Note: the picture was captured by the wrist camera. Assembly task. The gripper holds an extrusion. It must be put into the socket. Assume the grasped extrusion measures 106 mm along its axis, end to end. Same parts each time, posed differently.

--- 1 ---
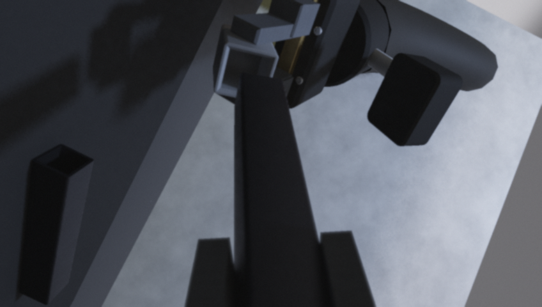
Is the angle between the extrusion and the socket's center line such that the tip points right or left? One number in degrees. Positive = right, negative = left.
+5
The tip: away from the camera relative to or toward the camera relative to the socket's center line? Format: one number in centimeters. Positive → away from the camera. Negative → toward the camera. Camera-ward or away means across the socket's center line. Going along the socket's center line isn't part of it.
+0.6
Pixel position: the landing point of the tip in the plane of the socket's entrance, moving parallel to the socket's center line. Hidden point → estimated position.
(254, 83)

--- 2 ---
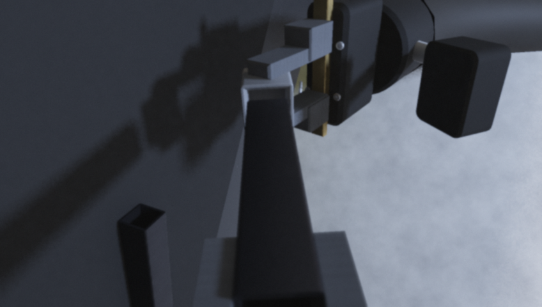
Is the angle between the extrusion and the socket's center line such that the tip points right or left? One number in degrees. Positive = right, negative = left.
0
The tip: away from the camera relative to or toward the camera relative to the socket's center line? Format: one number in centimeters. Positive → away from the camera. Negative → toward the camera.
0.0
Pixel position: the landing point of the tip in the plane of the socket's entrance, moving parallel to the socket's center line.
(267, 108)

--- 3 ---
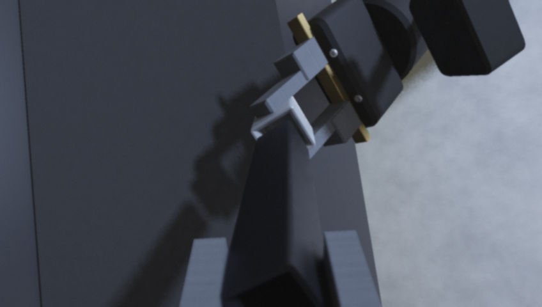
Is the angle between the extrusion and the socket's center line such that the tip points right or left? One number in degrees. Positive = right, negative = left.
0
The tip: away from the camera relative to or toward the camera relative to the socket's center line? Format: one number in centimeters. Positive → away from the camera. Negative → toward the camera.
0.0
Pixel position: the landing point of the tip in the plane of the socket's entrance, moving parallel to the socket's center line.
(283, 138)

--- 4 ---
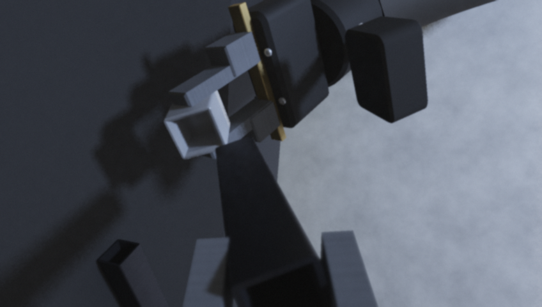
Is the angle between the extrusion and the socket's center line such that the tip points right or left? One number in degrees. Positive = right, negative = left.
-5
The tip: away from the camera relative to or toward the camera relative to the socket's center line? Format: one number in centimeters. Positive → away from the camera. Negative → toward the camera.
+0.1
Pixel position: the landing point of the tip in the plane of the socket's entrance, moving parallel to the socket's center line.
(240, 144)
